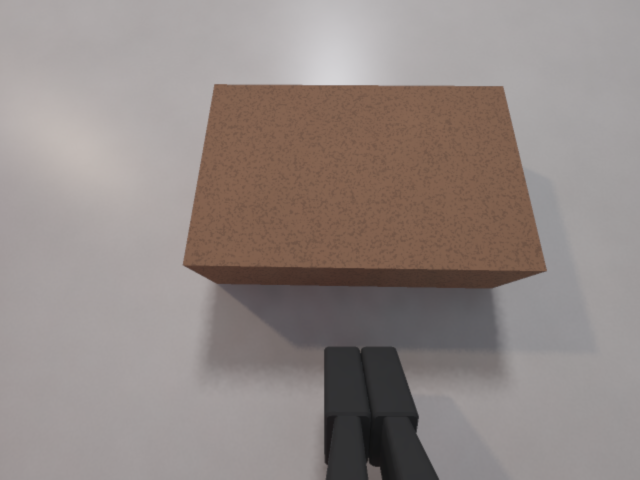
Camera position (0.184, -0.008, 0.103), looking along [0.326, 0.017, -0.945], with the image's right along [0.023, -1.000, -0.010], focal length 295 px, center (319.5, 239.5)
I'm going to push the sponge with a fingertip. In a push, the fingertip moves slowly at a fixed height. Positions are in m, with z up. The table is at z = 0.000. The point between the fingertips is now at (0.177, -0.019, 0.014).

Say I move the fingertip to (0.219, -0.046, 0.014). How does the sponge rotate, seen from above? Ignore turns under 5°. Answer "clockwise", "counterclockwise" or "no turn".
counterclockwise

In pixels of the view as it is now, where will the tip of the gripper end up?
(442, 229)

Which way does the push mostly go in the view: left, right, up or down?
up

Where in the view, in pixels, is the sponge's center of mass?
(355, 188)

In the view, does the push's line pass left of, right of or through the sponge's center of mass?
Right of it

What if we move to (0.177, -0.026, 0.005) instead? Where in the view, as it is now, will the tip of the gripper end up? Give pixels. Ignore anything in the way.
(378, 367)

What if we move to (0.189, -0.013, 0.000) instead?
(337, 325)

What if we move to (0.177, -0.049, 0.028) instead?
(498, 378)
